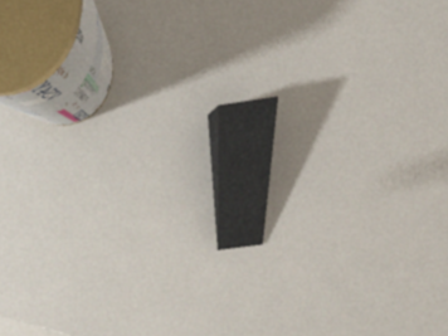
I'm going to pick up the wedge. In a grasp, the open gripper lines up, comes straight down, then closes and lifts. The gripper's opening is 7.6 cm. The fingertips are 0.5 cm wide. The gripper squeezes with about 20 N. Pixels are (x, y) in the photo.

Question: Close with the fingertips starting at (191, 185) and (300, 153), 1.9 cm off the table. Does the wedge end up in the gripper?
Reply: Yes
